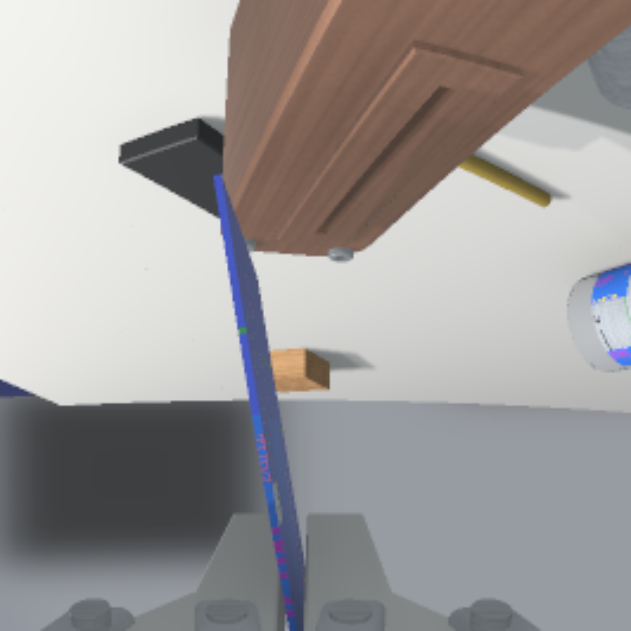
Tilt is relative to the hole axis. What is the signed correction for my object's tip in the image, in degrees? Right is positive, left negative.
9.3°
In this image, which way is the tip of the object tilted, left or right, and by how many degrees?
Left, 9.3 degrees
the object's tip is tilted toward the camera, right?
yes
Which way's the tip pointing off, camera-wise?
Toward the camera.
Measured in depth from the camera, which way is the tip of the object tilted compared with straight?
Toward the camera
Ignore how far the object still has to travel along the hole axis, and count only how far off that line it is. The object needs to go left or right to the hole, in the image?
Right
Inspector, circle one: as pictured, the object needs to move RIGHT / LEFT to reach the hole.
Right
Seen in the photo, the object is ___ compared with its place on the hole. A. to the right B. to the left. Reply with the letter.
B
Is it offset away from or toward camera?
Toward
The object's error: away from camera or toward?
Toward the camera.
